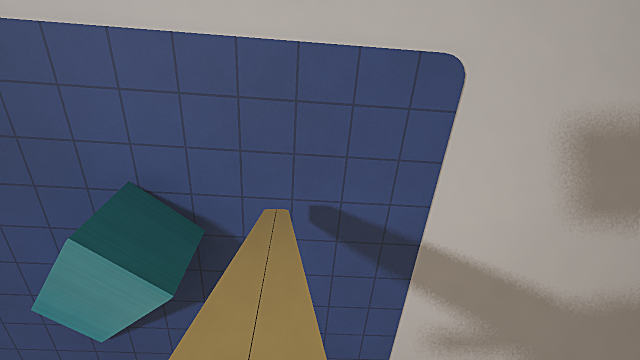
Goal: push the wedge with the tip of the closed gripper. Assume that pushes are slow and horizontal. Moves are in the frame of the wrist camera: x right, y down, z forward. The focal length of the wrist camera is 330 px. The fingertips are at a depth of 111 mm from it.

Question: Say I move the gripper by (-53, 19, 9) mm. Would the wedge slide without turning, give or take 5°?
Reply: Yes.

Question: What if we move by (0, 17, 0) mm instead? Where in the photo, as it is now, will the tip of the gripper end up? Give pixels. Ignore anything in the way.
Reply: (277, 266)
